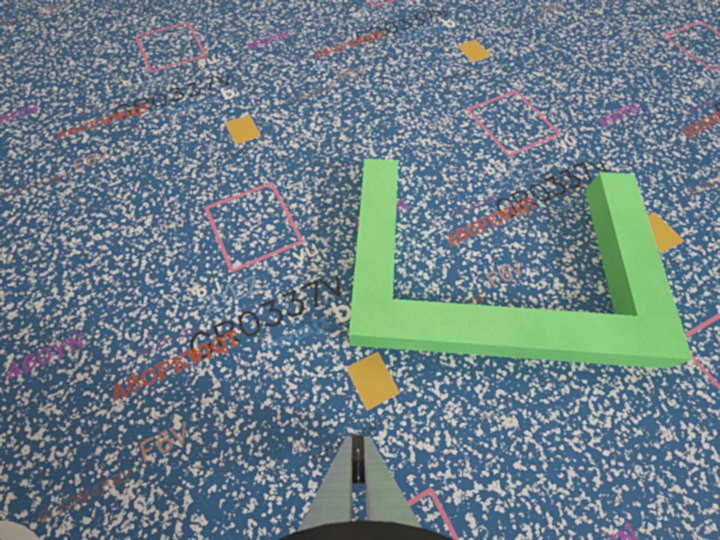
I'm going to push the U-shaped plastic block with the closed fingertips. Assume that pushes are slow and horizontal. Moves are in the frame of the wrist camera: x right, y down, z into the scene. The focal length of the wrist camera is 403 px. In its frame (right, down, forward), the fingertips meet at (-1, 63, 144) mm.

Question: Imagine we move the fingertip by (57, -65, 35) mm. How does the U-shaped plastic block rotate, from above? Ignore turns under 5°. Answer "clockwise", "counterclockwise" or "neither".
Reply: clockwise

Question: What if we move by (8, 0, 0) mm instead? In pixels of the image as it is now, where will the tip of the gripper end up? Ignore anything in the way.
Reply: (379, 447)
